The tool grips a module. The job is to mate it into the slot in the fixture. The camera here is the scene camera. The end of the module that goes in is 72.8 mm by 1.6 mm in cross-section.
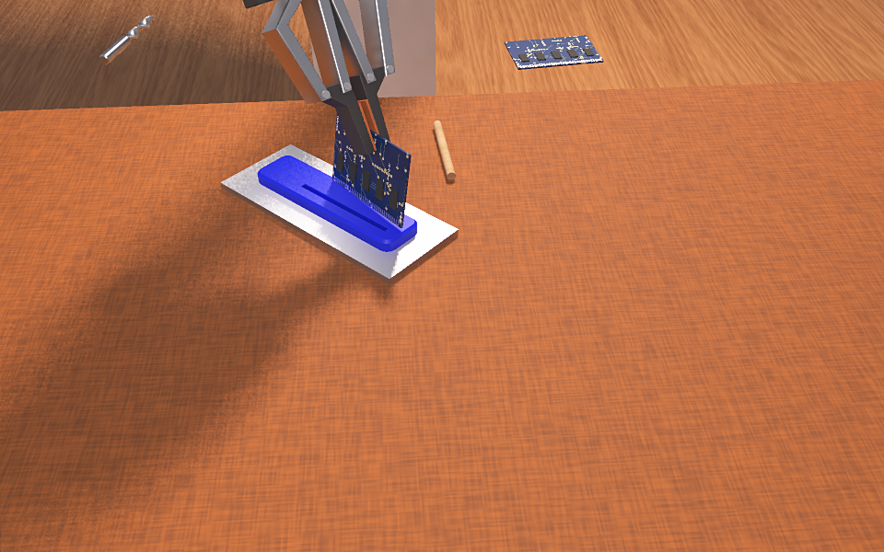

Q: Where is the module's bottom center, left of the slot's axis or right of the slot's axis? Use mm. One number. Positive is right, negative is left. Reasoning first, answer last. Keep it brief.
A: Bottom at (366, 203), slot at (343, 206)
Gap along the axis ≈ 1.0 mm
Pushed straight in, it lands at (366, 204)
Its miss has a component of 22.9 px right
Scale that way ≈ 1.58 px/mm
Offset = 22.9 / 1.58 = 14.5 mm
Answer: 14.5
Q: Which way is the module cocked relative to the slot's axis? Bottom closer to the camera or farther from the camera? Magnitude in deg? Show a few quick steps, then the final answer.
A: If it were straight, the module would be seen about 55° from end-on
It's seen about 62° from end-on
Its upper end leans 62 - 55 = 7° farther from the camera, so its bottom points closer to the camera
Answer: closer, 7°
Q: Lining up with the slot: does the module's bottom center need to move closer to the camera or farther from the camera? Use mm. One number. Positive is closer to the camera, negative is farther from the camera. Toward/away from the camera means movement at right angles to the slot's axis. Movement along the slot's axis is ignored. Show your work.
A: Bottom at (366, 203), slot at (343, 206)
Gap along the axis ≈ 1.0 mm
Pushed straight in, it lands at (366, 204)
Its miss has a component of 0.5 px farther from the camera
Scale that way ≈ 0.91 px/mm
Offset = 0.5 / 0.91 = 0.5 mm
Answer: 0.5
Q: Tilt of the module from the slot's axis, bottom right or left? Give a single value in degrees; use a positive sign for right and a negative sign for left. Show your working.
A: Bottom at (366, 203)
30 mm back along its center line: (370, 160)
If it were straight, that would be at (363, 163)
The difference has a component of 7.0 px right
At about 1.63 px/mm, that's 7.0 / 1.63 = 4.3 mm
Its upper end leans asin(4.3 / 30) = 8° that way, so its bottom points left
Answer: -8
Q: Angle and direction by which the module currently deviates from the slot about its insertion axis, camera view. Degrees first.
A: 9° clockwise
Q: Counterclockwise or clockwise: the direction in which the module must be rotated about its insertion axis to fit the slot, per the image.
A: counterclockwise
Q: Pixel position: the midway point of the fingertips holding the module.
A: (372, 149)
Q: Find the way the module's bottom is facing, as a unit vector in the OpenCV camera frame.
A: [-0.12, 0.84, 0.53]
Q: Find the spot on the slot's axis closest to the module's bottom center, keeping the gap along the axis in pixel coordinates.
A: (343, 205)
